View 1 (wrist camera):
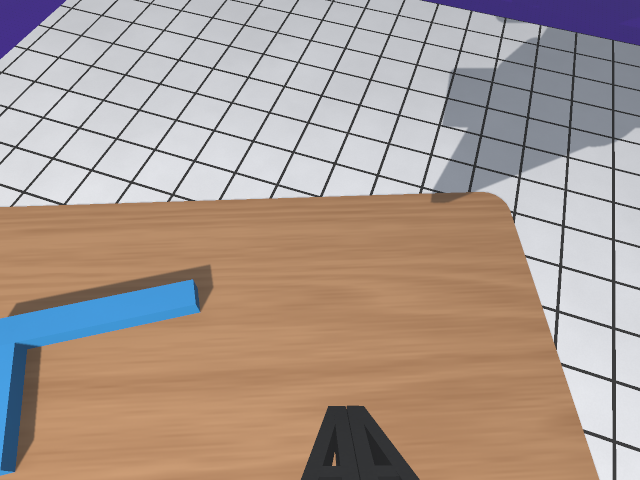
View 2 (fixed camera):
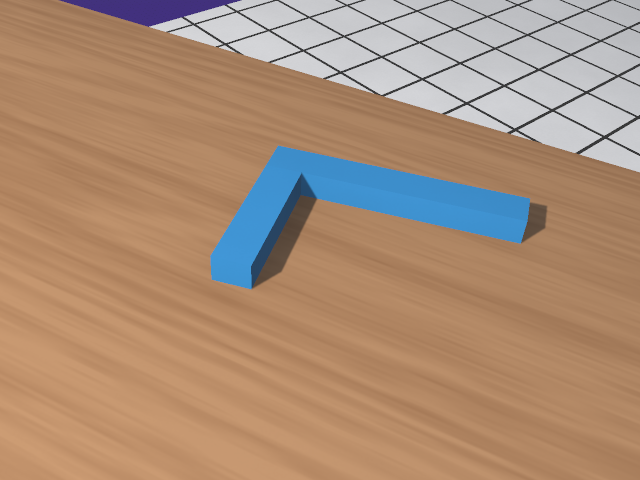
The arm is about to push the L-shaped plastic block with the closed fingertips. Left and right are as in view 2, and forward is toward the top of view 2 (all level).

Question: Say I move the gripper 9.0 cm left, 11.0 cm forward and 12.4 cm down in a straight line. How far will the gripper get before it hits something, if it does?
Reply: About 15.6 cm
